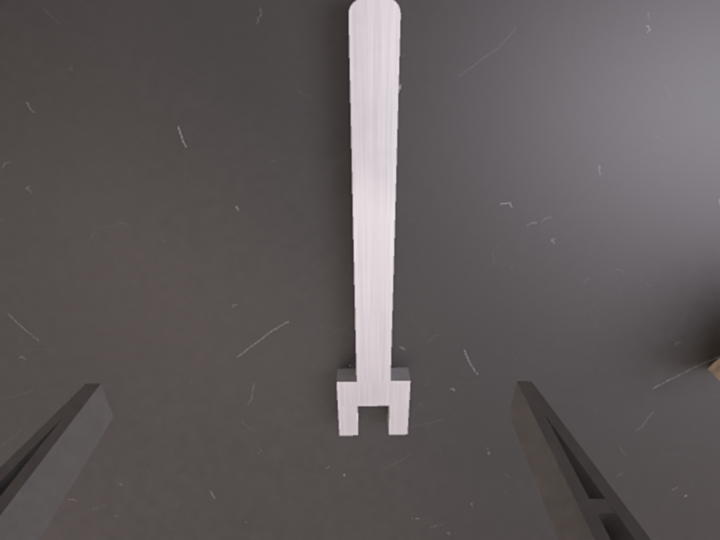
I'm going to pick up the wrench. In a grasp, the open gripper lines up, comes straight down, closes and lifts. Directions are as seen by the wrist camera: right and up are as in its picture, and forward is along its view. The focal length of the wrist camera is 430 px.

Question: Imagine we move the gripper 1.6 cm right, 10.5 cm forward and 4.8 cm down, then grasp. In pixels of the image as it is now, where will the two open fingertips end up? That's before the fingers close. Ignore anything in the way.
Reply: [270, 435] and [467, 434]

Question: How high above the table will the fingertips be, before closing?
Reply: 0.5 cm

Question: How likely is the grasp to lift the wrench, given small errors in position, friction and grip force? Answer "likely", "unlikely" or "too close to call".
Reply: too close to call

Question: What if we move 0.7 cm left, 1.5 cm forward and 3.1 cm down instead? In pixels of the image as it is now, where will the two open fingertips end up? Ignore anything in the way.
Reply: [112, 500] and [465, 497]

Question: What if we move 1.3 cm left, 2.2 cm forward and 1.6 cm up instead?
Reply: [105, 318] and [438, 317]

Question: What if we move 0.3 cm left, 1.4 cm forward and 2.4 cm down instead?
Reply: [127, 478] and [483, 475]

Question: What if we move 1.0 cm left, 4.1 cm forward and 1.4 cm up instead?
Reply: [149, 318] and [436, 317]
